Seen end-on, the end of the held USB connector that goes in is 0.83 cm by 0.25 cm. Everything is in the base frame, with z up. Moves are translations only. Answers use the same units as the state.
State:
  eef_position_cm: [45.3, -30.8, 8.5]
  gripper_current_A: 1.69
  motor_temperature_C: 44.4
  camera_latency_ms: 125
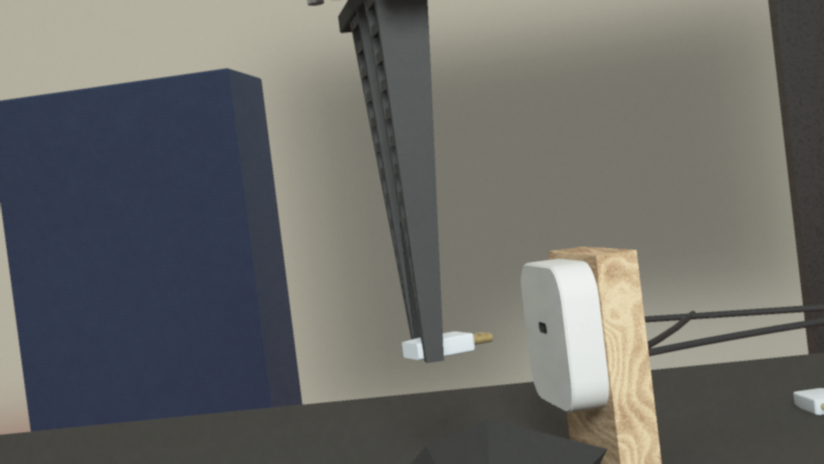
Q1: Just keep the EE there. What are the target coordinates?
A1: [45.3, -30.8, 8.5]
